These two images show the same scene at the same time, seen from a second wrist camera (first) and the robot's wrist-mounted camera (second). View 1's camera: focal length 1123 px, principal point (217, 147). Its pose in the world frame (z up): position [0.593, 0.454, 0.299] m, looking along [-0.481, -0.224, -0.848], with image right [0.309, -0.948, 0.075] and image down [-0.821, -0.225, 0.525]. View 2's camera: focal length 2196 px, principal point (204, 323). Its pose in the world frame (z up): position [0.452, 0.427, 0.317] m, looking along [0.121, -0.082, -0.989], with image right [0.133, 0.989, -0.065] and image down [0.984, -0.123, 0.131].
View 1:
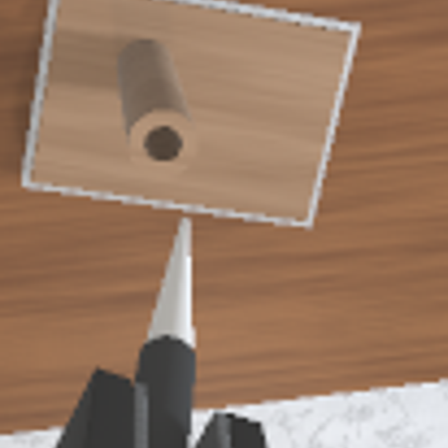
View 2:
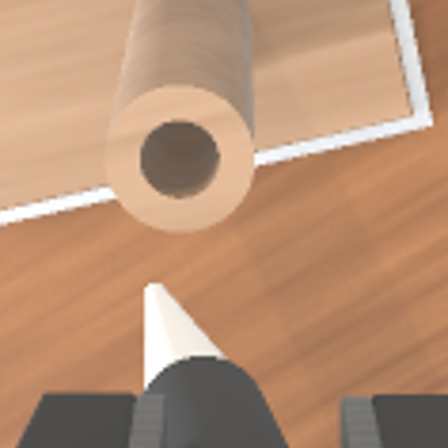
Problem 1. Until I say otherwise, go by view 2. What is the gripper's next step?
Swing the gripped nozzle's back end 5.2 degrees to the left and 8.6 degrees away from the viewer, pivoting on its tip. Shift the gripped nozzle 1.1 mm to the right. Then guide it straight in.
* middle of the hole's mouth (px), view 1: (163, 144)
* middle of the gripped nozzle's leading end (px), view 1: (185, 221)
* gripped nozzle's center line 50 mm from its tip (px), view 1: (166, 371)
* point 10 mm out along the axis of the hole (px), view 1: (166, 158)
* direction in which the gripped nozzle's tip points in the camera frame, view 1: [0.03, -0.41, 0.91]
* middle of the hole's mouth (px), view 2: (179, 159)
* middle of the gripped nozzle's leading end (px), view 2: (155, 291)
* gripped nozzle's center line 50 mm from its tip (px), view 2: (205, 431)
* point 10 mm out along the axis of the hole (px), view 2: (177, 185)
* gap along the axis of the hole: 44.9 mm
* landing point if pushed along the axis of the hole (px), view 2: (169, 156)
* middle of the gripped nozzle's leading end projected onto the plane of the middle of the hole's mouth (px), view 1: (166, 147)
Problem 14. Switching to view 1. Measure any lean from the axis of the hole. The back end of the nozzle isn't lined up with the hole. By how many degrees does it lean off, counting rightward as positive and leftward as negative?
-9.7°
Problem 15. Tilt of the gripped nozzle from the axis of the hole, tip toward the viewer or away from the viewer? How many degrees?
toward, 2.8 degrees
